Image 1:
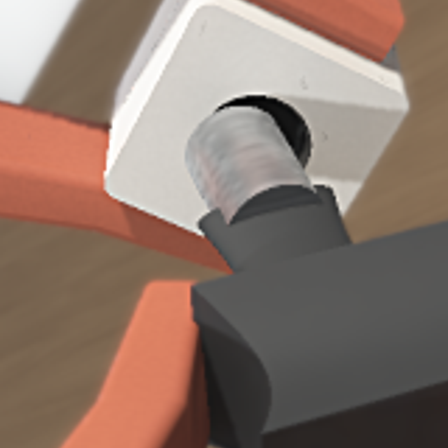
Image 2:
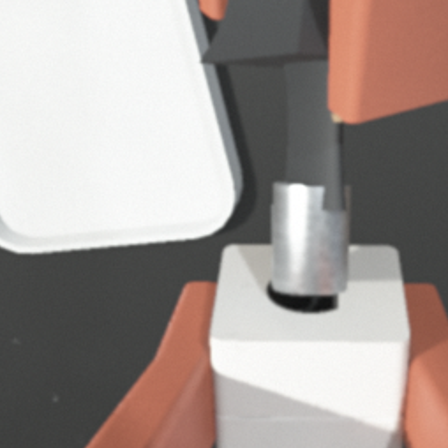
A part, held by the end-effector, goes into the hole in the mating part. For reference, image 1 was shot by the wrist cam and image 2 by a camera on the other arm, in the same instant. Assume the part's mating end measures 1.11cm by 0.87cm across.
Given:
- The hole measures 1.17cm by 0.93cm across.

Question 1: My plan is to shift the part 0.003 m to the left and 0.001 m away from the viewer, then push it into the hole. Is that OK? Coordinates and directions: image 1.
Not yet. That move goes the wrong way. Tilt the part's tail end 19° to the left and 12° toward the viewer, pivoting on its tip. Twist it 30° clockwise, as seen from its tail end. Move the part 0.003 m to the right and 0.001 m away from the viewer. Then push it straight in.
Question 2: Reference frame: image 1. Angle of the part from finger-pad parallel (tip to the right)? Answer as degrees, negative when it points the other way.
-23
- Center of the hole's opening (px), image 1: [255, 145]
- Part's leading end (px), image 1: [230, 144]
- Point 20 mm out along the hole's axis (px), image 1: [258, 236]
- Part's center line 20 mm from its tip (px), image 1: [294, 259]
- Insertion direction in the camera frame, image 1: [-0.06, -0.52, 0.85]
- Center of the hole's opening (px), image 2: [310, 289]
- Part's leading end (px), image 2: [311, 288]
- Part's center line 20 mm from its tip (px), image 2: [314, 143]
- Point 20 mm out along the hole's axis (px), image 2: [311, 161]
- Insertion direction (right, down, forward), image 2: [-0.01, 0.86, 0.51]
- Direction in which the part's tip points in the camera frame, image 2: [-0.02, 0.99, 0.15]
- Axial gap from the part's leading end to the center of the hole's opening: 0.002 m
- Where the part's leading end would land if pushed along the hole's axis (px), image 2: [311, 301]
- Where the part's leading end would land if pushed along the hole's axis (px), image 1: [230, 135]
